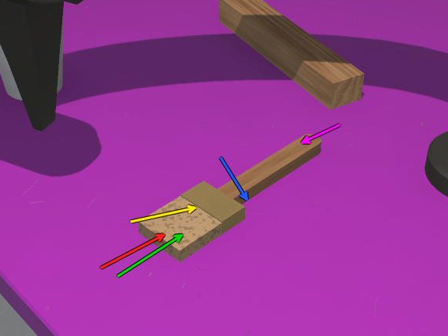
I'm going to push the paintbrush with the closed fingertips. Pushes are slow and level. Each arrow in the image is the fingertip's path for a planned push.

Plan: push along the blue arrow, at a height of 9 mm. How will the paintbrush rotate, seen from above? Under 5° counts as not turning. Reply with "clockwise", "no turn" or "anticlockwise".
clockwise

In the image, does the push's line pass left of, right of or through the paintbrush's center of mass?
Right of it

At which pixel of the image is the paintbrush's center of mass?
(226, 198)

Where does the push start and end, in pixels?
From (220, 158) to (246, 199)
